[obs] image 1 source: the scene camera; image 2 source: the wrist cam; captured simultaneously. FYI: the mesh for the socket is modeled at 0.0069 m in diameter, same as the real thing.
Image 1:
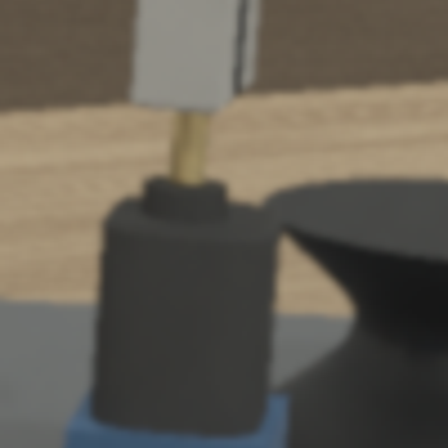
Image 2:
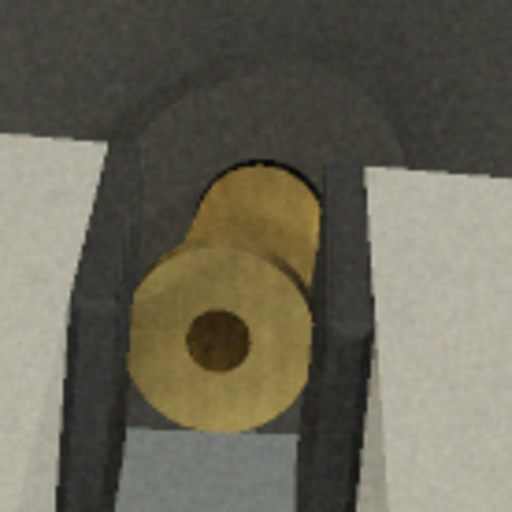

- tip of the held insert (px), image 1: (185, 180)
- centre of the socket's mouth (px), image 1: (185, 183)
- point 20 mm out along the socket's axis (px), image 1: (193, 71)
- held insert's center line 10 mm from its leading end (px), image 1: (191, 124)
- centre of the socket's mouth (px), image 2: (261, 224)
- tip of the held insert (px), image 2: (259, 227)
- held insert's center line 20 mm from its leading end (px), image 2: (219, 338)
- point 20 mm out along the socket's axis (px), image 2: (255, 341)
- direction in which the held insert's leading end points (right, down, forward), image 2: [0.09, -0.33, 0.94]
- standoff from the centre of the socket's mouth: 0.4 mm
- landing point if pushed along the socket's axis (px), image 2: (260, 225)
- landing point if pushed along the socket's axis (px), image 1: (185, 182)
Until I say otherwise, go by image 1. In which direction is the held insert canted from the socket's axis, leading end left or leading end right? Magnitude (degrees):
left, 1°
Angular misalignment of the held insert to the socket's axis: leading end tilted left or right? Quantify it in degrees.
left, 1°
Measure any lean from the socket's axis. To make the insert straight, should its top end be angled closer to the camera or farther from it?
It should be angled closer to the camera.
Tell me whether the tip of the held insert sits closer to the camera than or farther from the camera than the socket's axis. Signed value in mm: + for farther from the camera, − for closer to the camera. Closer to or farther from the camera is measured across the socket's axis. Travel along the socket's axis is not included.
0.1
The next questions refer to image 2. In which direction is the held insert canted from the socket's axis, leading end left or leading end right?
right
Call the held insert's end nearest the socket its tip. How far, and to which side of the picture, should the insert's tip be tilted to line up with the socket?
4° to the left
